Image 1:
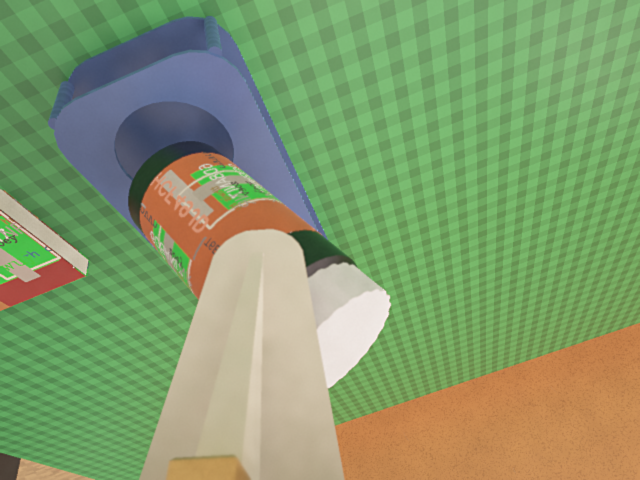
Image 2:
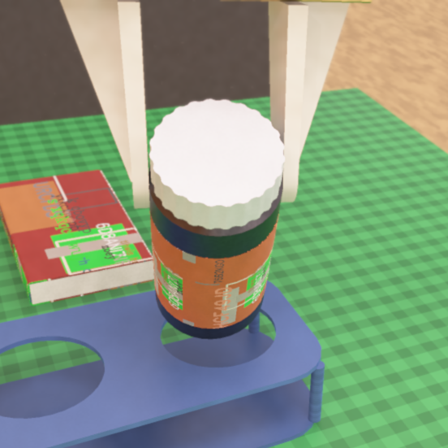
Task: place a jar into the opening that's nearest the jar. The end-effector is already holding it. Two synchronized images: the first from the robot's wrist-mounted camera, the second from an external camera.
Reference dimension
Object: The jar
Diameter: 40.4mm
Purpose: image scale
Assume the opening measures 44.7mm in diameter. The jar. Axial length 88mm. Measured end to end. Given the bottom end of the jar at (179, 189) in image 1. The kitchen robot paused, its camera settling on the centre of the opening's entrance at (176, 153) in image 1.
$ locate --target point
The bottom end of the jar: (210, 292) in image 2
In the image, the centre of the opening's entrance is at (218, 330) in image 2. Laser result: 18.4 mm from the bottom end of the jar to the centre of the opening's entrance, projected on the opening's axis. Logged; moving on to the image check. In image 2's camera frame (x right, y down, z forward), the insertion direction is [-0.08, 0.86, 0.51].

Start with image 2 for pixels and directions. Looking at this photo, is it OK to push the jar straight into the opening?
Not yet. Swing the jar's back end 2 deg left and 28 deg away from the camera, pivoting on its leading end. Shift the jar 3.1 mm right. Then guide it straight in.
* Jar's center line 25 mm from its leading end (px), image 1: (215, 224)
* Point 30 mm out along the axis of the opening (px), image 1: (177, 204)
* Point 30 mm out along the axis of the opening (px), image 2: (218, 266)
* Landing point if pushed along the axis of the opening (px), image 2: (210, 331)
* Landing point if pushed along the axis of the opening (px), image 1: (179, 160)
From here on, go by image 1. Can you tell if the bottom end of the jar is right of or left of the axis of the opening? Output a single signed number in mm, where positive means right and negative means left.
0.9
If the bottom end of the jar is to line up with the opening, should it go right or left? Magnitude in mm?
0.9 mm left
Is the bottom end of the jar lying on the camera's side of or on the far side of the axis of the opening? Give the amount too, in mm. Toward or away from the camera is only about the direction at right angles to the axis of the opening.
3.0 mm to the far side
